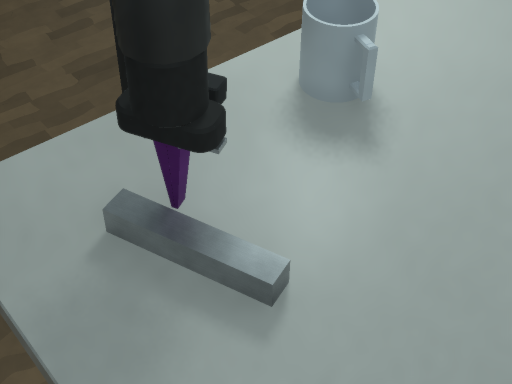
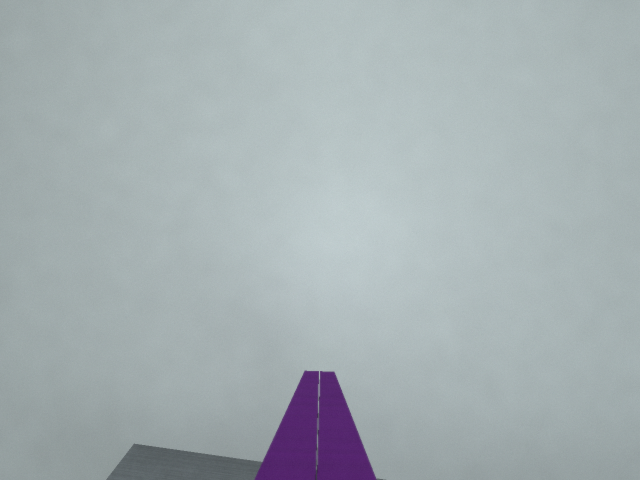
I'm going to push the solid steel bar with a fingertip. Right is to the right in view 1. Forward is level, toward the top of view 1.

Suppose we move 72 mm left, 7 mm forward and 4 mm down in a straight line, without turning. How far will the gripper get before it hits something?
About 37 mm
